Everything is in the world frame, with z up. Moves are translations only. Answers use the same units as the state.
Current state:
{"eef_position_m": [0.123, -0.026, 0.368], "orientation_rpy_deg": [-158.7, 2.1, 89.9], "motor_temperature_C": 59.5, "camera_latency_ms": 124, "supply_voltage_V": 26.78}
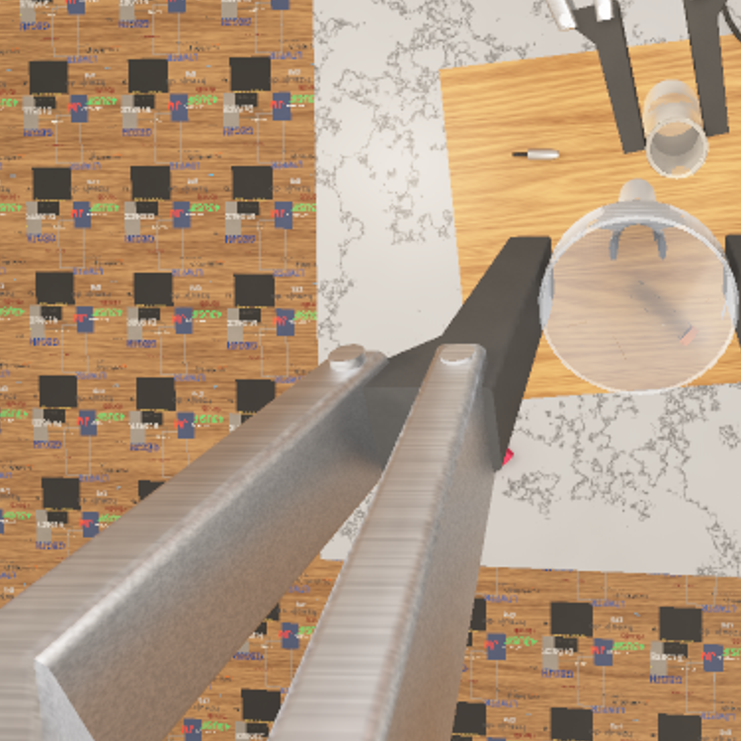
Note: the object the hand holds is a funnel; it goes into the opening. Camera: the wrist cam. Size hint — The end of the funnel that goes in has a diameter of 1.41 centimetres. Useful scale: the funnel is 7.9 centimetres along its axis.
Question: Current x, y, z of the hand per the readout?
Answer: [0.123, -0.026, 0.368]
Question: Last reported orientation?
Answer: [-158.7, 2.1, 89.9]
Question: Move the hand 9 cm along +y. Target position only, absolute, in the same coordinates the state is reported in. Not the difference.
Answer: [0.123, 0.064, 0.368]
